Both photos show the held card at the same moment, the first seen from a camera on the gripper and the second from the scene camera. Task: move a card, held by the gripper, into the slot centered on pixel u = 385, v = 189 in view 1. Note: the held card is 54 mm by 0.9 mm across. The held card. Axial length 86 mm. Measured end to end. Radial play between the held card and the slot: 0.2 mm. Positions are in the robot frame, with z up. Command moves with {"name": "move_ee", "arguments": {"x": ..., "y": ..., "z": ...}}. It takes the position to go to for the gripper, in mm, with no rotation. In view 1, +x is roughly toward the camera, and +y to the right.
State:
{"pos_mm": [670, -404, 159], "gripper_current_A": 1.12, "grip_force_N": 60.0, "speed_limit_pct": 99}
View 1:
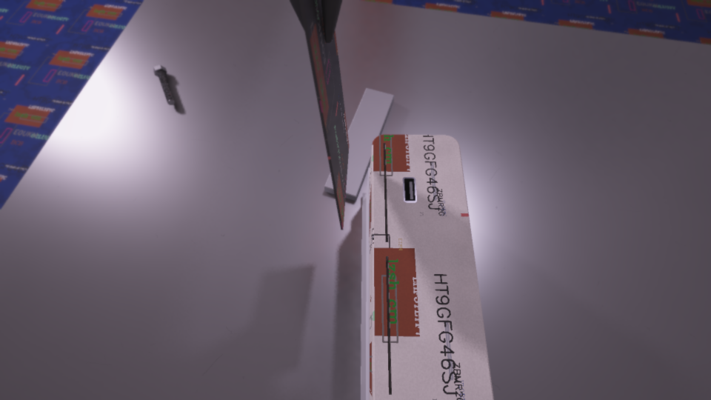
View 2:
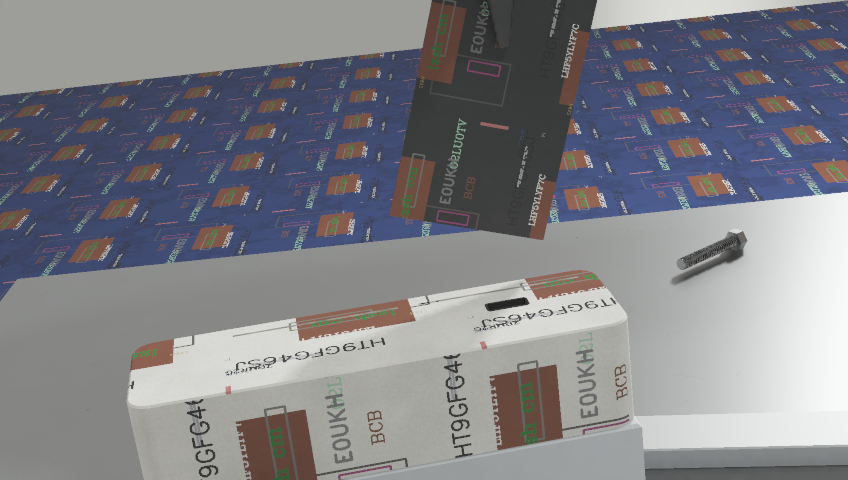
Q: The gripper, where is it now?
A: [670, -404, 159]
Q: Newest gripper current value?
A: 1.12 A
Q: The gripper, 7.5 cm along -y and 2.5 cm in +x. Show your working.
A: Now at [670, -404, 159]
Move by [25, -75, 0]
x: 670 + 25 = 695
y: -404 - 75 = -479
z: 159 + 0 = 159
Final answer: {"name": "move_ee", "arguments": {"x": 695, "y": -479, "z": 159}}
